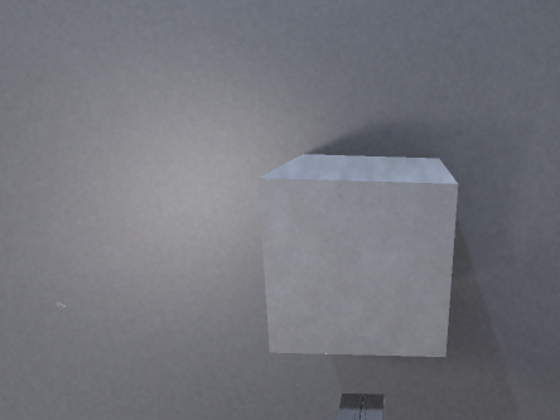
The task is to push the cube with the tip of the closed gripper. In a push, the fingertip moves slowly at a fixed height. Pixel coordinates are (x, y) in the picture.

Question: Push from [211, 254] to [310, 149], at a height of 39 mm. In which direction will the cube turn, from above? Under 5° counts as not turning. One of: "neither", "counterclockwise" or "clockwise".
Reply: clockwise
